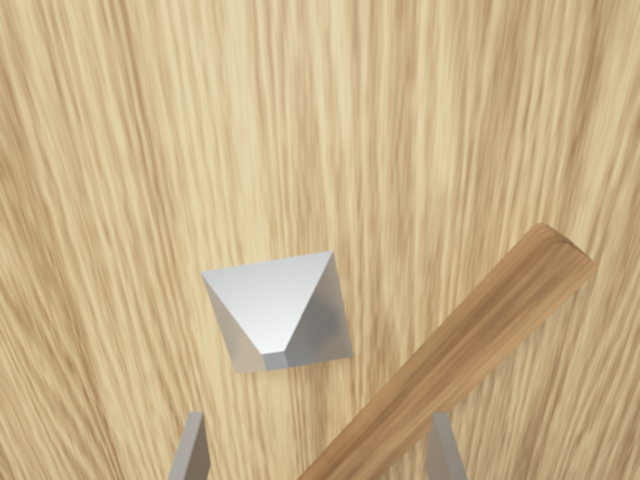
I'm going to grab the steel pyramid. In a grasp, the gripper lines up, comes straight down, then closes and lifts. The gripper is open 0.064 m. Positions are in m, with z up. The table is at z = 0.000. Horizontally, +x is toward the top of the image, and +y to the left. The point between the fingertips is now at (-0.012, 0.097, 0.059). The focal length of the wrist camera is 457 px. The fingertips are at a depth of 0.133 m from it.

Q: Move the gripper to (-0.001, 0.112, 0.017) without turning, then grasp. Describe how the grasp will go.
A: It slips out of the fingers as they lift.
